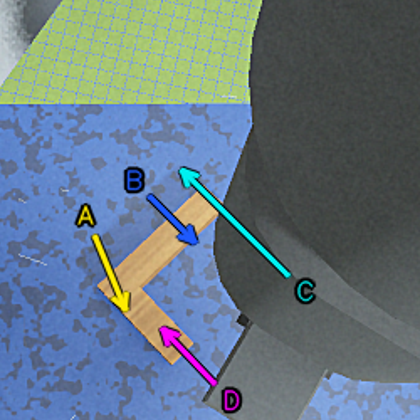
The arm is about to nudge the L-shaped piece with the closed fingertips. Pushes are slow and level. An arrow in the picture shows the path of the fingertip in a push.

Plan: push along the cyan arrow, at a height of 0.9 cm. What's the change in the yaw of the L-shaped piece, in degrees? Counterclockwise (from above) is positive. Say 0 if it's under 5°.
29
